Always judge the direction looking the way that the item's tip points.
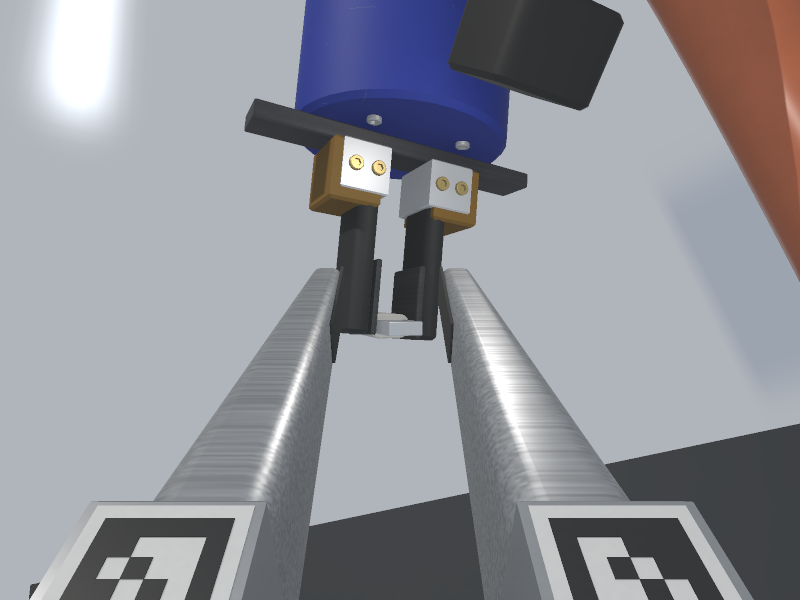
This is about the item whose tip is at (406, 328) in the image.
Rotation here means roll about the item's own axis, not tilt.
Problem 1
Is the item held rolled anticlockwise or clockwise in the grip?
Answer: Clockwise

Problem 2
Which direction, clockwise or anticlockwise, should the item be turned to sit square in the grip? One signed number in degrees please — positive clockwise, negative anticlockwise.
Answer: -6
